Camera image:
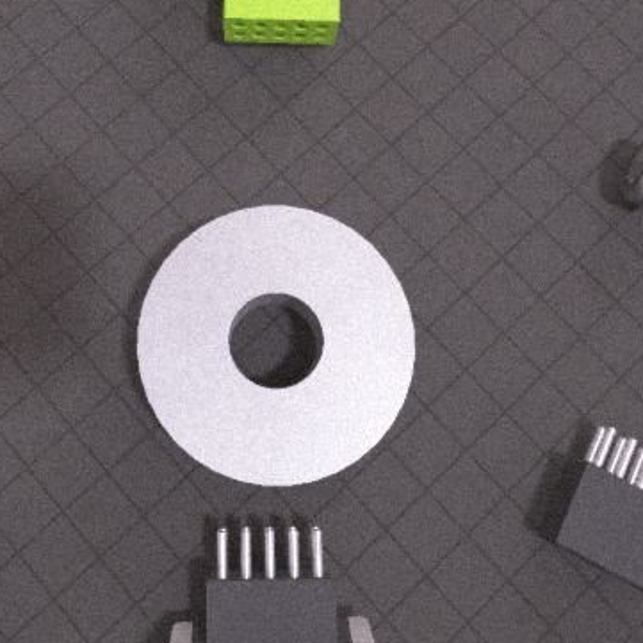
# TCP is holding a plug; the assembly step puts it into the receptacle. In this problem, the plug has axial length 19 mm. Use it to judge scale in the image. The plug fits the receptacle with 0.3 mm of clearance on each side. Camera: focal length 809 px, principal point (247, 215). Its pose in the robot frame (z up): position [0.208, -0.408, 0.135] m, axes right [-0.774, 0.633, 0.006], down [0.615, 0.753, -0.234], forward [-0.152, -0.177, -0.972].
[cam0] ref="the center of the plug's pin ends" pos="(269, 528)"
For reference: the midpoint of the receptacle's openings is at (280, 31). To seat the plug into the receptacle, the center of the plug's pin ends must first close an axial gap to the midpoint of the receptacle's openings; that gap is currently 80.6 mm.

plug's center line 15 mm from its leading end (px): (271, 638)
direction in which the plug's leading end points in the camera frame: [-0.02, -0.97, 0.23]
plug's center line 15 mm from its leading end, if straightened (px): (266, 638)
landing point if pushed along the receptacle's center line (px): (279, 33)

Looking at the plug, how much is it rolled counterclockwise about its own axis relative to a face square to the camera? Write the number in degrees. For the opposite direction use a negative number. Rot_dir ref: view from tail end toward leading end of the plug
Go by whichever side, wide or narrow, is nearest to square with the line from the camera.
-1.6

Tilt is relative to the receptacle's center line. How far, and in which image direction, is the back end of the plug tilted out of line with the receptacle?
2.5° to the right

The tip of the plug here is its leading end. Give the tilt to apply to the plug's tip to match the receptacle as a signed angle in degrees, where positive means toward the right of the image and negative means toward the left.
+2.5°

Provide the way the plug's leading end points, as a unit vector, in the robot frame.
[-0.62, -0.78, 0.00]

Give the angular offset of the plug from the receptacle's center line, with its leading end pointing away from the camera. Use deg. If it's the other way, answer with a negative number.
-0.1

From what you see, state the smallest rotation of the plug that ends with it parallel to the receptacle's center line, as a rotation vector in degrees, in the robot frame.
[0, 0, -3]

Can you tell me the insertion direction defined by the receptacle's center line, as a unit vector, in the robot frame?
[-0.65, -0.76, 0.00]
